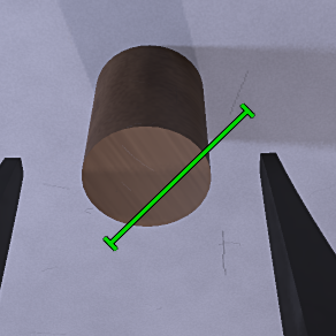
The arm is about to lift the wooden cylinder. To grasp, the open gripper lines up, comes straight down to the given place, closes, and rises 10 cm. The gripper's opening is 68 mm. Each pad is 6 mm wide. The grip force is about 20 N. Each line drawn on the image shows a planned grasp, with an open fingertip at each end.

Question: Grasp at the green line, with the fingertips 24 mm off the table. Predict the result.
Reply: A finger catches its edge, and pushes it aside.
